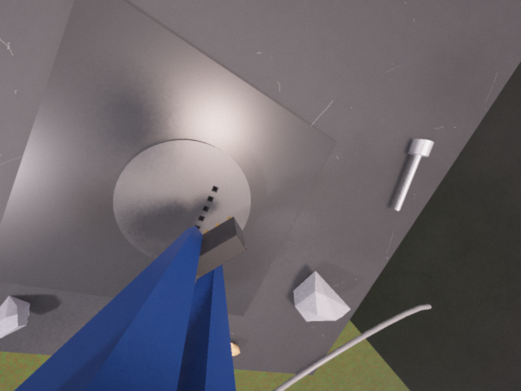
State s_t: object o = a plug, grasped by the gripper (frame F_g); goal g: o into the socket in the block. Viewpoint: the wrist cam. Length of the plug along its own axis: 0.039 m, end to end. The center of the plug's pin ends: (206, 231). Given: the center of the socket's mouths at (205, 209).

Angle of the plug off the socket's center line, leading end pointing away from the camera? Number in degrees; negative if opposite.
+6

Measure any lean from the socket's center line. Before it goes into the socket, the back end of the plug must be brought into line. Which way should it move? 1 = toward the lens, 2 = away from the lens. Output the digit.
2

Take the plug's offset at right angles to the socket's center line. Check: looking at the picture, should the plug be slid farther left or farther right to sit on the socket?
Farther right

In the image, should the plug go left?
No

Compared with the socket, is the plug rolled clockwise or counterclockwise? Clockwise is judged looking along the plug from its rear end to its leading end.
clockwise

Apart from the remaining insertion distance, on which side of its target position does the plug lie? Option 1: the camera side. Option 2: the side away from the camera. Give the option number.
2

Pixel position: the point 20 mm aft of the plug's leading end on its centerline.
(204, 246)

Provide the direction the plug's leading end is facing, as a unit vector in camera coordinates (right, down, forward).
[-0.18, -0.22, 0.96]

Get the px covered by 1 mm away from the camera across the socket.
1.3

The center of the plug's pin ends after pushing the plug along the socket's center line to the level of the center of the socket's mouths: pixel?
(203, 215)

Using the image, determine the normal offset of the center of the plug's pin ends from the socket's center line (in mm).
5
